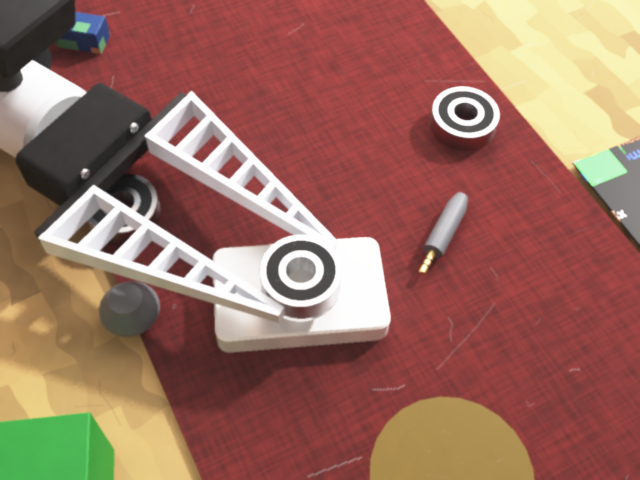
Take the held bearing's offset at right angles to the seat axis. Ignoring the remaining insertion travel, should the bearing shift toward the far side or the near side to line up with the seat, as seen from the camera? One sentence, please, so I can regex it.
It should shift toward the far side.
